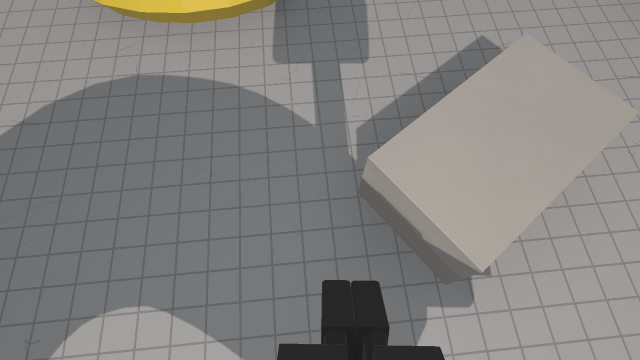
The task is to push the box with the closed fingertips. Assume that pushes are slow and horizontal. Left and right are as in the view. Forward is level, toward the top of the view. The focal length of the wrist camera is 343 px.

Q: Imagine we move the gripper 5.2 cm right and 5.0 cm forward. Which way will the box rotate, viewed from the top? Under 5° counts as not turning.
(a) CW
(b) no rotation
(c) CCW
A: b

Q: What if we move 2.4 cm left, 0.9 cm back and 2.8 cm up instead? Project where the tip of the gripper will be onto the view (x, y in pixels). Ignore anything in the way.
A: (262, 334)
